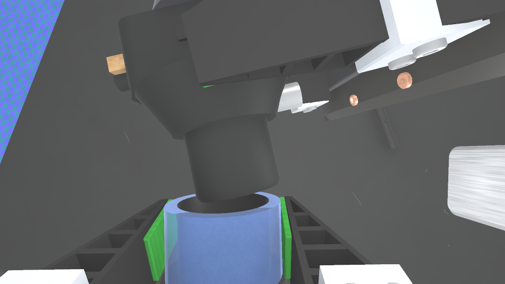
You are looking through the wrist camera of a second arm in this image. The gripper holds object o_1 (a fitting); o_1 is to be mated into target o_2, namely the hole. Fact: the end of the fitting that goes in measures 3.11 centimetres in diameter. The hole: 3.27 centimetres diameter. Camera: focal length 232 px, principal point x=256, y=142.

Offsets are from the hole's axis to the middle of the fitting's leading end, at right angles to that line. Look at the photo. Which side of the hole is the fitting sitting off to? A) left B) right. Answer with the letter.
B
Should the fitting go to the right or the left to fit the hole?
It should go to the left.
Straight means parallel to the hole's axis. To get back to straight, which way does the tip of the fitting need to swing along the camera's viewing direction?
Away from the camera
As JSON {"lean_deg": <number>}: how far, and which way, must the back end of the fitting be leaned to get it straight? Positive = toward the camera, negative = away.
{"lean_deg": 3.1}
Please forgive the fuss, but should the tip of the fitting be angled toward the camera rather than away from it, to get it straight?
No
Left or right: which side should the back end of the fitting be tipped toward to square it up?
Right
